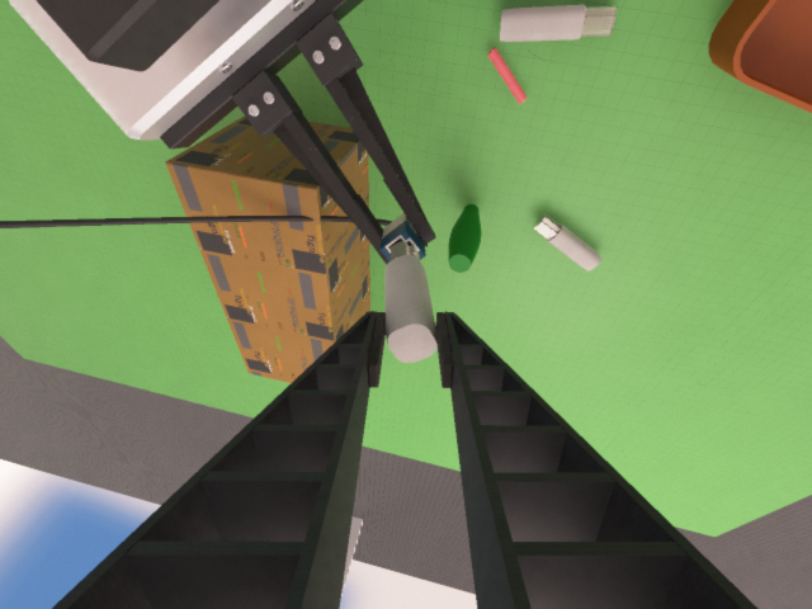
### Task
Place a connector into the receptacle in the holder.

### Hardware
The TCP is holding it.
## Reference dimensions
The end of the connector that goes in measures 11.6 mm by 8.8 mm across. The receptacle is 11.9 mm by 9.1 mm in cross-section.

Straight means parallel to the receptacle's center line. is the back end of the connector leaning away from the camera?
yes
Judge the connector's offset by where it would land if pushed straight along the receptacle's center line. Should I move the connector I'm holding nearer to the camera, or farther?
I should move it farther.
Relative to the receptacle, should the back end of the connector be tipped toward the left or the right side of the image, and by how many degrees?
Toward the left side, 3.0 degrees
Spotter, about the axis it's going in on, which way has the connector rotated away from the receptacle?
Clockwise
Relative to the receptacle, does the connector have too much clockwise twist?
Yes.
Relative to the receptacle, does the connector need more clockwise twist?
No.
